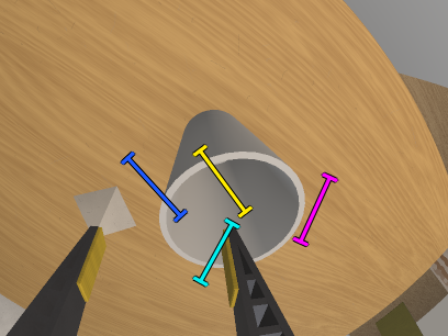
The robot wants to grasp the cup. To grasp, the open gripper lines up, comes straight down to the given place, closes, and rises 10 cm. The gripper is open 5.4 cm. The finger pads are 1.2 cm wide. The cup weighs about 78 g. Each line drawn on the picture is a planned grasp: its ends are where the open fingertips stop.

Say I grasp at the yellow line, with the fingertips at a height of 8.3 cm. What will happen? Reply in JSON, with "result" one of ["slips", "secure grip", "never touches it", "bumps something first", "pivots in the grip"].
{"result": "bumps something first"}
